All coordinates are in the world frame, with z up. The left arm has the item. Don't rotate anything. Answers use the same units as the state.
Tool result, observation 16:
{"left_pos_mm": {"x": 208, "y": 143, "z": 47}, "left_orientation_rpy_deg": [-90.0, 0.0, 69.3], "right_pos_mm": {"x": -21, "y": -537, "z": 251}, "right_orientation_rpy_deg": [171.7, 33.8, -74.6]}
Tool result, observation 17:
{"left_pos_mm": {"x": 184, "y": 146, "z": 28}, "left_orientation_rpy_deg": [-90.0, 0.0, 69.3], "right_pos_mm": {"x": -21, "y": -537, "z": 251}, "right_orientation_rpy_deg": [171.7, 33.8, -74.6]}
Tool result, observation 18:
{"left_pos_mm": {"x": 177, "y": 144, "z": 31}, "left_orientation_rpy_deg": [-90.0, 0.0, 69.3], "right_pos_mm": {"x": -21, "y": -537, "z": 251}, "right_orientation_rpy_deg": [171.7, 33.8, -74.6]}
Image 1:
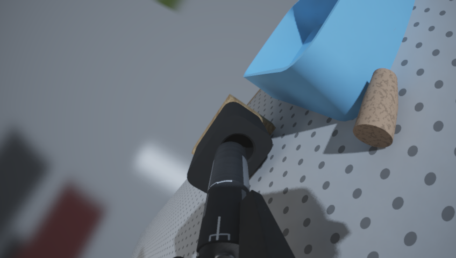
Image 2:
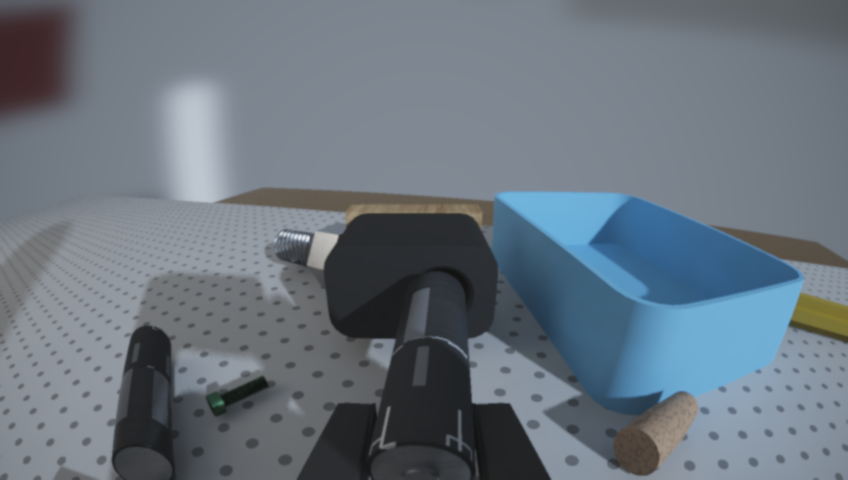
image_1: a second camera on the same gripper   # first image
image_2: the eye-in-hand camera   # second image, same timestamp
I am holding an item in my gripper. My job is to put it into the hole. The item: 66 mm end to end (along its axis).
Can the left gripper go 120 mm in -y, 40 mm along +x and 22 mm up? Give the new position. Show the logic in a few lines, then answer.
Now at {"x": 177, "y": 144, "z": 31}
Move by {"x": 40, "y": -120, "z": 22}
x: 177 + 40 = 217
y: 144 - 120 = 24
z: 31 + 22 = 53
Final answer: {"x": 217, "y": 24, "z": 53}
